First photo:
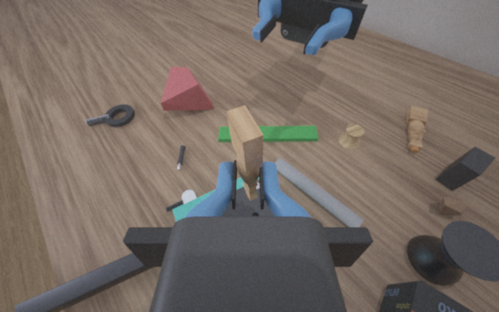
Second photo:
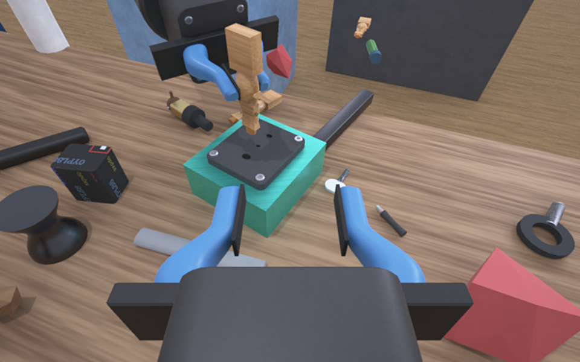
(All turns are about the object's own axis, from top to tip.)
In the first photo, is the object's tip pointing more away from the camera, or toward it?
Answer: Away
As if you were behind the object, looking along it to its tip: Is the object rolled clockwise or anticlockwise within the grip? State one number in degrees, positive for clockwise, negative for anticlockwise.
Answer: -23
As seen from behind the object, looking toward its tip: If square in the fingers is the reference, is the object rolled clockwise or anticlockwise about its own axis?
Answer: Anticlockwise
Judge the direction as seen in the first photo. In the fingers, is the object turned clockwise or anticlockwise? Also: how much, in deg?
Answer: 23° anticlockwise
